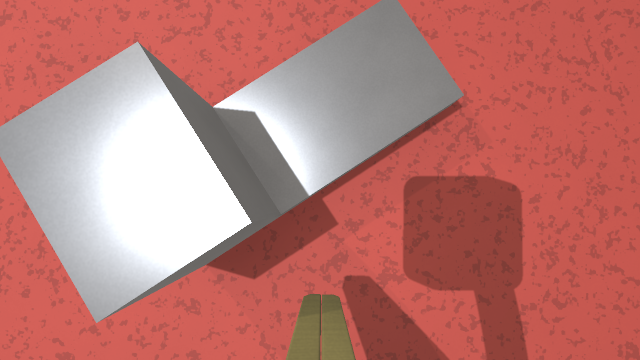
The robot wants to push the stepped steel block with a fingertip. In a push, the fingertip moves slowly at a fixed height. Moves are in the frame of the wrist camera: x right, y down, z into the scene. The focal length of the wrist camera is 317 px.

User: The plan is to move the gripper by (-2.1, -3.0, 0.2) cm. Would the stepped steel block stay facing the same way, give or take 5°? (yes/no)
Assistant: yes
